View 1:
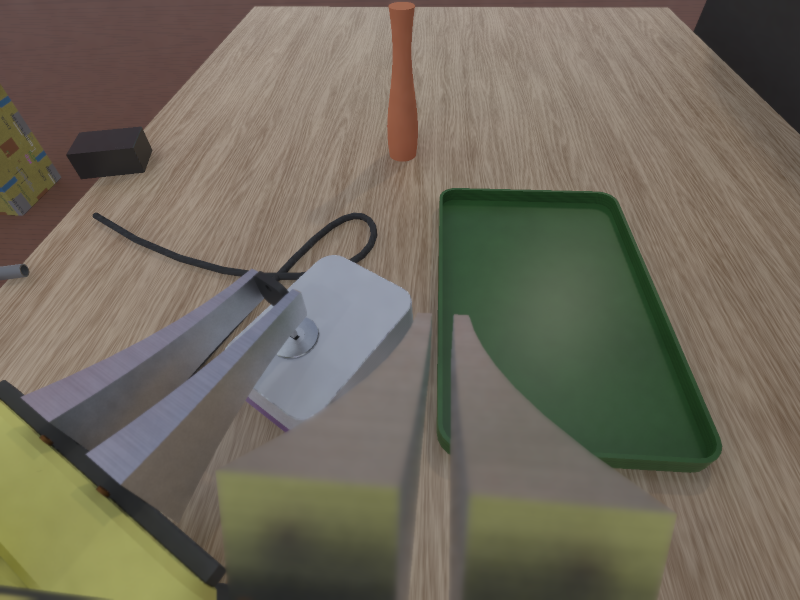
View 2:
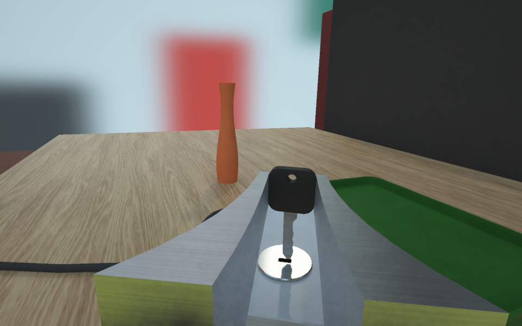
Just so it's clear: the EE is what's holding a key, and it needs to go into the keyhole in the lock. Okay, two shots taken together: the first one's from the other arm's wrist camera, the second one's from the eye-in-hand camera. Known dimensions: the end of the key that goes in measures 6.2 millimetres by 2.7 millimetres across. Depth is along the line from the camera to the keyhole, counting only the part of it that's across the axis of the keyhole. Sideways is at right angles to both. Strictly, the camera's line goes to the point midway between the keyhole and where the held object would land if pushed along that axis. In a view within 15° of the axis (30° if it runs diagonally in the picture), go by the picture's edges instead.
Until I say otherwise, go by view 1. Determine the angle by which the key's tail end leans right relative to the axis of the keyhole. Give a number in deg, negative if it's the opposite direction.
0

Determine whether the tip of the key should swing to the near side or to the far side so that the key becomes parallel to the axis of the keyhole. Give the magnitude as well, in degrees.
0°

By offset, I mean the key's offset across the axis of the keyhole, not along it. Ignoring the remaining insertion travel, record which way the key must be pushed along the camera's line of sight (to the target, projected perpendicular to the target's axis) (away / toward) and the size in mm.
Away, 2 mm

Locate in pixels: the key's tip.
[294, 335]

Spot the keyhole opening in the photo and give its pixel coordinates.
[293, 335]

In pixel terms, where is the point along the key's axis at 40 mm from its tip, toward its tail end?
[273, 289]

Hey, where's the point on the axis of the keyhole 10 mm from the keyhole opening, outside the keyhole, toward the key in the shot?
[289, 325]

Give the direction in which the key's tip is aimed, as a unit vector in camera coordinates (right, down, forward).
[0.07, 0.61, 0.79]

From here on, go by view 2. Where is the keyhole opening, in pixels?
[284, 260]

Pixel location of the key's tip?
[288, 257]

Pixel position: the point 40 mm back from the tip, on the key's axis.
[292, 183]

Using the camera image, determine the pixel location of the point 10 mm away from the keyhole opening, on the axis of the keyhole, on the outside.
[285, 243]

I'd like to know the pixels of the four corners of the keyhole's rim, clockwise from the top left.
[278, 257], [291, 259], [291, 263], [277, 261]

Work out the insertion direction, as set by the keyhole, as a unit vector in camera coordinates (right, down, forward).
[-0.01, 0.94, 0.34]

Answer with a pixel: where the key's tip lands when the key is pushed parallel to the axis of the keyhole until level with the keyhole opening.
[288, 261]

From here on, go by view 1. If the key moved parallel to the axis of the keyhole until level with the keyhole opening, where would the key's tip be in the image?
[295, 338]

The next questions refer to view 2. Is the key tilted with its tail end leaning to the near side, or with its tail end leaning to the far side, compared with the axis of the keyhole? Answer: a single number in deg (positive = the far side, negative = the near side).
0

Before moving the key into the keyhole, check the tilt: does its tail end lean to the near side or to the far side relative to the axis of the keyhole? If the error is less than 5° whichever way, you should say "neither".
neither
